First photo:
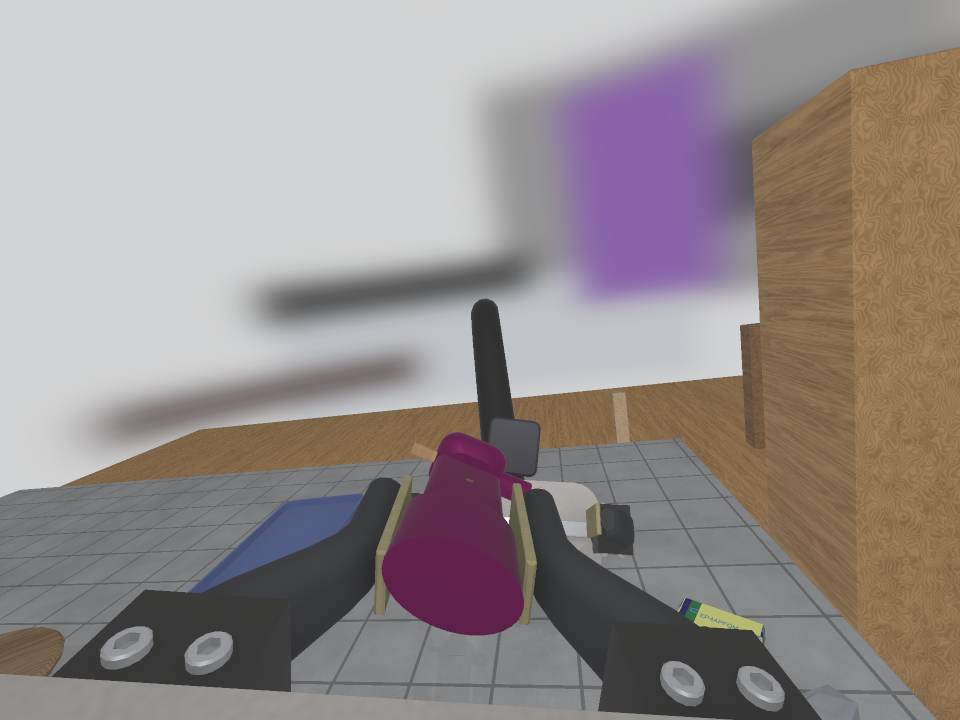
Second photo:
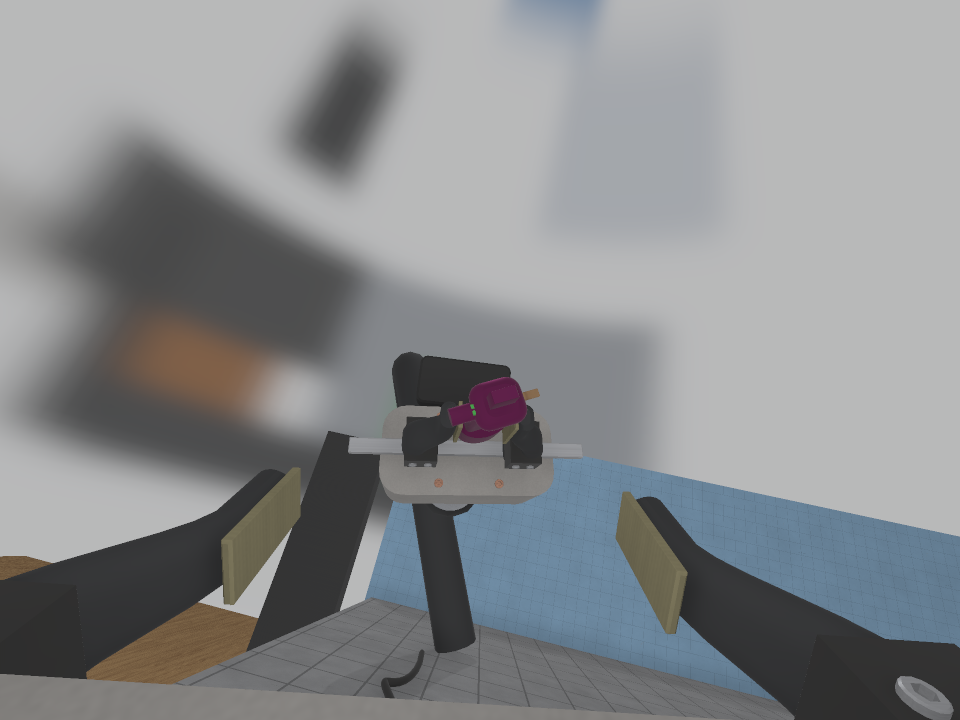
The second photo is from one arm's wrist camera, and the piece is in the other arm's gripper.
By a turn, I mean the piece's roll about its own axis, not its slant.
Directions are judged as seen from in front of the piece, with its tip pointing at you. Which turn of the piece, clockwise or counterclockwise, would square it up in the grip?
clockwise
